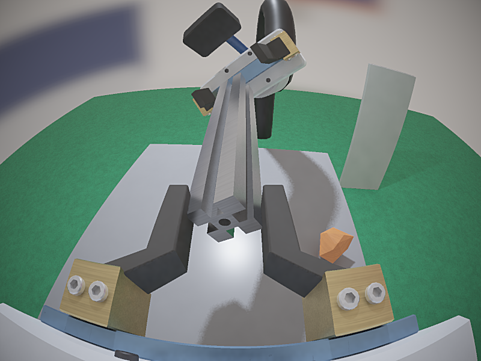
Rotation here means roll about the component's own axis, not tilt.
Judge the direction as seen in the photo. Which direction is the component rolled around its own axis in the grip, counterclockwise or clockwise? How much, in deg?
32 degrees counterclockwise

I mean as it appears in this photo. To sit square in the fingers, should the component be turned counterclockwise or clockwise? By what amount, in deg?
32 degrees clockwise

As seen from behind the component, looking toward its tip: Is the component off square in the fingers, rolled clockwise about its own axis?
no

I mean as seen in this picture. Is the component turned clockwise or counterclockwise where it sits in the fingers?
counterclockwise
